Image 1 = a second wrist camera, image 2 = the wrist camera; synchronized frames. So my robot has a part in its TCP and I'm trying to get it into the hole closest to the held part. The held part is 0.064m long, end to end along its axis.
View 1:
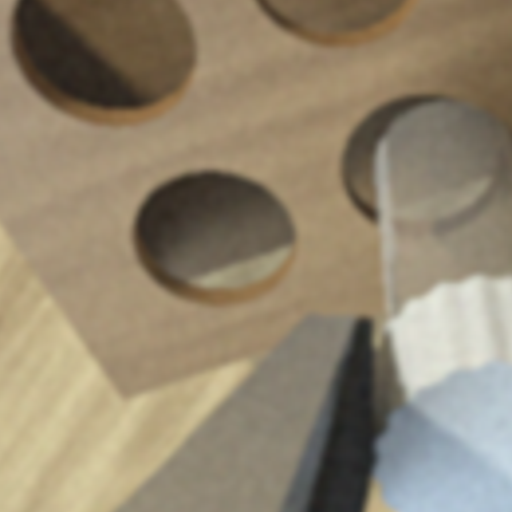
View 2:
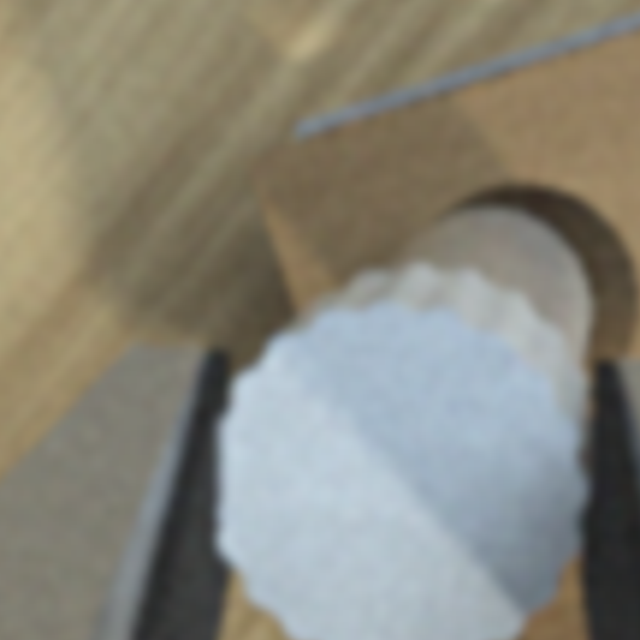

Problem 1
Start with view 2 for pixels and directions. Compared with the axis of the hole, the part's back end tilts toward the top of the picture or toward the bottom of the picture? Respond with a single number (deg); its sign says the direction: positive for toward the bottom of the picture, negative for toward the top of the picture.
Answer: 1
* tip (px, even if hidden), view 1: (446, 162)
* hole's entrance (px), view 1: (422, 168)
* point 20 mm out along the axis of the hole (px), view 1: (433, 243)
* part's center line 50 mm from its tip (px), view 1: (484, 375)
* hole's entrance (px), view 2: (522, 300)
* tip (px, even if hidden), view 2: (488, 308)
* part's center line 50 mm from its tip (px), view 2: (423, 436)
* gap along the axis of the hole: 0.0003 m
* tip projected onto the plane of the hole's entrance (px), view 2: (488, 308)
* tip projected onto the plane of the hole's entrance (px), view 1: (446, 161)
